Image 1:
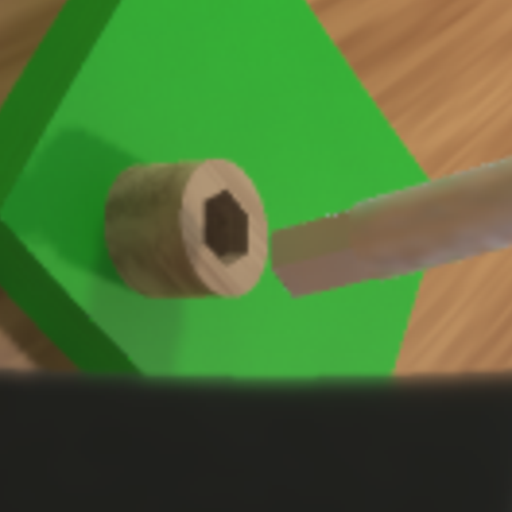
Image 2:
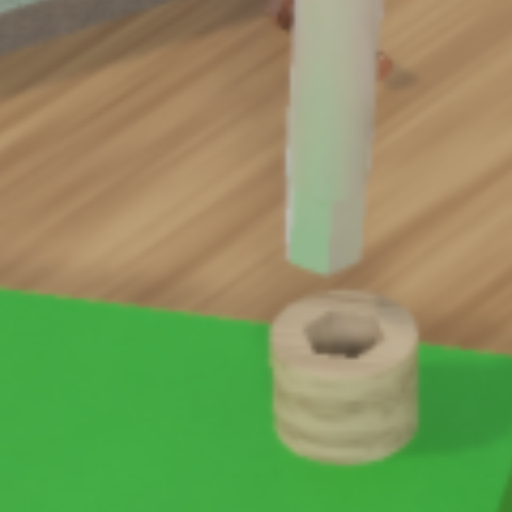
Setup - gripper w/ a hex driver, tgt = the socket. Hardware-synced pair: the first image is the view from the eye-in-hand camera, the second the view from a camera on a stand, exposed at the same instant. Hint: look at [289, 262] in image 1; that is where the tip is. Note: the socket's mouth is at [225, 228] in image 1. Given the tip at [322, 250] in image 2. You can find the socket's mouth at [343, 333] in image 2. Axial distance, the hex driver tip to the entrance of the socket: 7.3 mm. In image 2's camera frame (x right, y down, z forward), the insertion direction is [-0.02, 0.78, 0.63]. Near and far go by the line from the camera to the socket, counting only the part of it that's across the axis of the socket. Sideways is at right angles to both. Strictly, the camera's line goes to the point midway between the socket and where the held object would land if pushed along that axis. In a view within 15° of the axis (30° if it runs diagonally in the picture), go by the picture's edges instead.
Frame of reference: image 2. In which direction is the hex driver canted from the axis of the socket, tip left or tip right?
left

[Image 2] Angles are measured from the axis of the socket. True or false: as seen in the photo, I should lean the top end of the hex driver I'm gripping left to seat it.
True

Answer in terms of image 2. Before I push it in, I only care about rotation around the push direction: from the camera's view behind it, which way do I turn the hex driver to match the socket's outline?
Counterclockwise

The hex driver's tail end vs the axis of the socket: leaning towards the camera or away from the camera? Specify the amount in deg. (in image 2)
8° towards

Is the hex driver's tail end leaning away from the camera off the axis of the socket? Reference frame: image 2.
no

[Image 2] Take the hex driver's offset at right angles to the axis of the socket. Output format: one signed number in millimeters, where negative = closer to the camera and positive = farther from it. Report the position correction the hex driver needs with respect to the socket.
-3.2

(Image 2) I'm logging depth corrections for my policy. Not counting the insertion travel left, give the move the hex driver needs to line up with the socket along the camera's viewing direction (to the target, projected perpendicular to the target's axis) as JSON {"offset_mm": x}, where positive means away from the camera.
{"offset_mm": -3.2}
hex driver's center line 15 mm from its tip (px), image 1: [416, 228]
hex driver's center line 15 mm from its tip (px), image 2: [330, 131]
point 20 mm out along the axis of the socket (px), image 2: [338, 157]
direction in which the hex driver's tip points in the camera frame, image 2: [-0.10, 0.68, 0.73]
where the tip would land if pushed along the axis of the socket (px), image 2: [325, 313]
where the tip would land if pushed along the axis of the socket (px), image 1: [230, 264]
